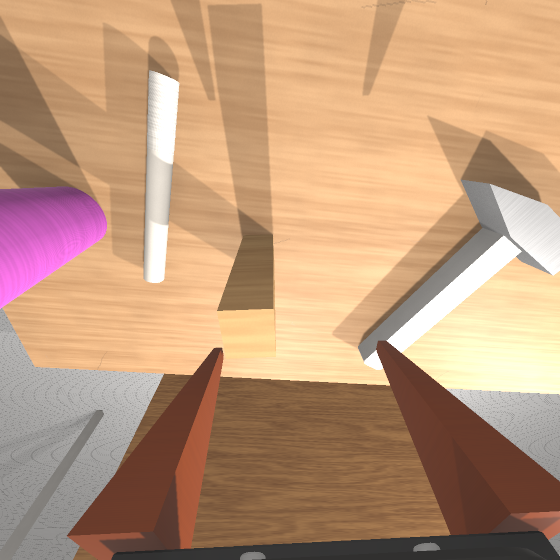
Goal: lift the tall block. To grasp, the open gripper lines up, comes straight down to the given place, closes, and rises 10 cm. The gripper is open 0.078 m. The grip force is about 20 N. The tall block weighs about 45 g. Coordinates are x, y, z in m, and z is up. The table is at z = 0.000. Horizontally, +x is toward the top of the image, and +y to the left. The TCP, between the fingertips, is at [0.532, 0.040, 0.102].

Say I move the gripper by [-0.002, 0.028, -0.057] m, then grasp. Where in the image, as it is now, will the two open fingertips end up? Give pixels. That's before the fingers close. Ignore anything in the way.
[199, 295] and [307, 290]

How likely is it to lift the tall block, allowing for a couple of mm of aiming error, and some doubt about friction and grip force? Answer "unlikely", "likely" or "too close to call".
likely

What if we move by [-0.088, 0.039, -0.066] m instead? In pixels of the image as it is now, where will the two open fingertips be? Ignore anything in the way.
[205, 368] and [289, 365]

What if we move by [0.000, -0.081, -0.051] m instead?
[352, 295] and [463, 290]
